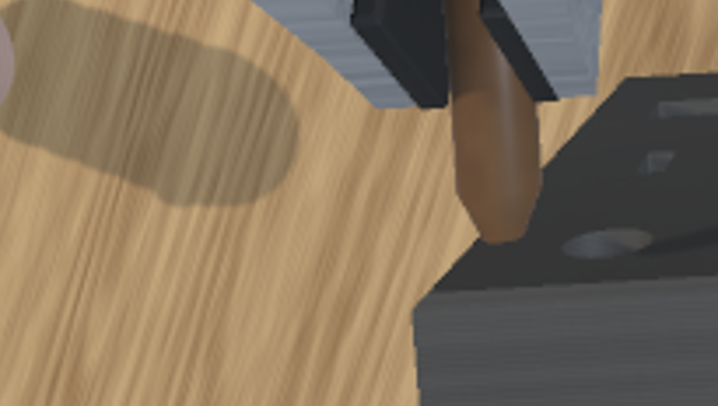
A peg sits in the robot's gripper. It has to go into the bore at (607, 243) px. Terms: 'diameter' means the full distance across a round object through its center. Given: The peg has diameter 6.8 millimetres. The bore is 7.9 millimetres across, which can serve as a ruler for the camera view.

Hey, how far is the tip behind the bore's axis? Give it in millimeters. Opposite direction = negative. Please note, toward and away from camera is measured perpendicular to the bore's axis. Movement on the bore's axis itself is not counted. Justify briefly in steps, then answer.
Tip at (503,237), bore at (607,243)
Gap along the axis ≈ 3.7 mm
Pushed straight in, it lands at (506,282)
Its miss has a component of 25.3 px toward the viewer
Scale that way ≈ 3.66 px/mm
Offset = 25.3 / 3.66 = 6.9 mm
Final answer: -6.9
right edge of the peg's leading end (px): (523,234)
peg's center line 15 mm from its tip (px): (490,53)
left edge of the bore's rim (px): (561,249)
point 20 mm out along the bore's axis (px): (590,17)
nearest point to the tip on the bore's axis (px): (604,201)
